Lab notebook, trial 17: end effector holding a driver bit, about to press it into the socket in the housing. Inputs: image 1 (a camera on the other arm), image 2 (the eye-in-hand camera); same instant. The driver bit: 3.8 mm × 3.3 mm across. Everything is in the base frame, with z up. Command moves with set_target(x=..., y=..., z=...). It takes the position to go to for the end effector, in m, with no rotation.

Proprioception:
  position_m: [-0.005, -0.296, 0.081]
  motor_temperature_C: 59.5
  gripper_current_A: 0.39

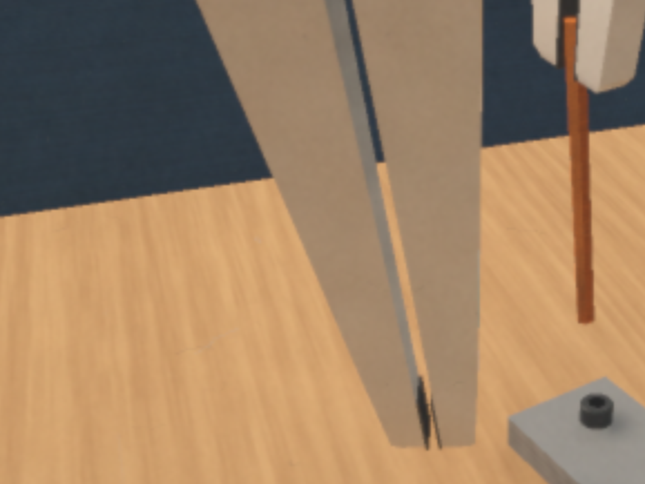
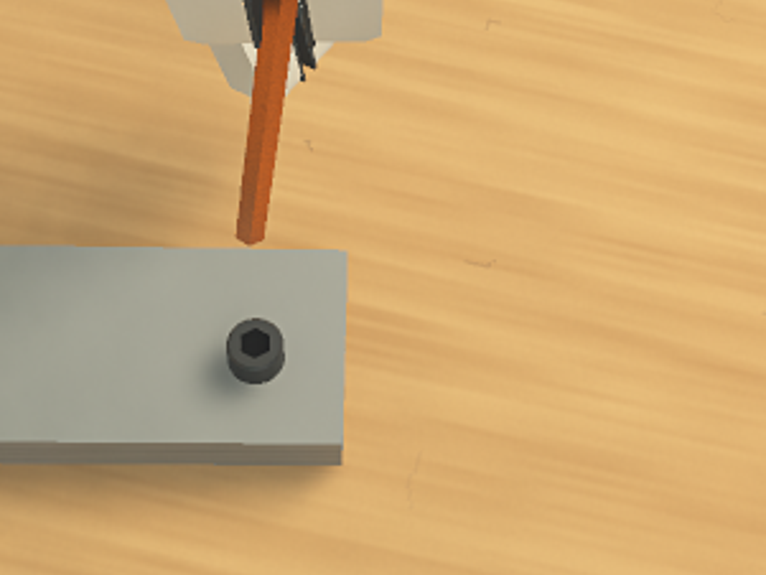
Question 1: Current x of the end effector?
-0.005 m
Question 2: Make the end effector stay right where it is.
set_target(x=-0.005, y=-0.296, z=0.081)
